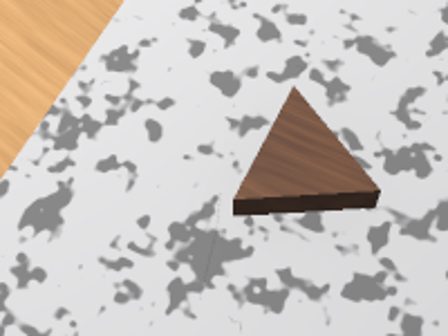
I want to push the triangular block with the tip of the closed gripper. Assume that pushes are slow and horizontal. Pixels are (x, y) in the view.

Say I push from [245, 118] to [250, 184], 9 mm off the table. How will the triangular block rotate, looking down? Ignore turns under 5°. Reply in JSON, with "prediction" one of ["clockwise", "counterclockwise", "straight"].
{"prediction": "counterclockwise"}
